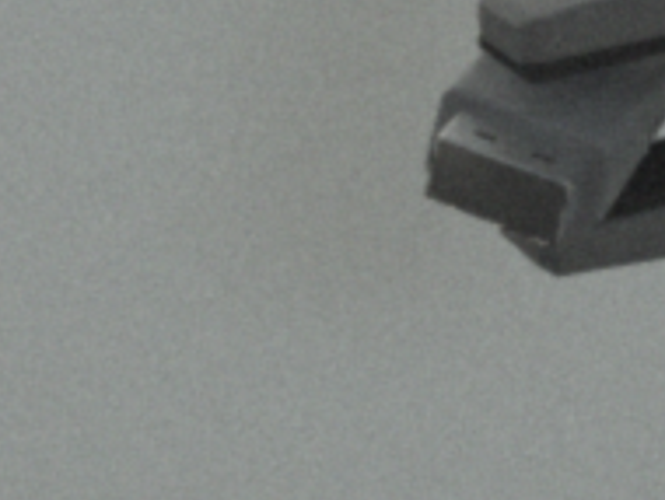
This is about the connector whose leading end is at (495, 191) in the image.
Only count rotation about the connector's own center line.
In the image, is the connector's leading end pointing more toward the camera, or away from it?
toward

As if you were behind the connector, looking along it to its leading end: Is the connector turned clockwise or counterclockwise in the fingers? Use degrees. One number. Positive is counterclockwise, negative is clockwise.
19

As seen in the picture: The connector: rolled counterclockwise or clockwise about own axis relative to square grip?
clockwise
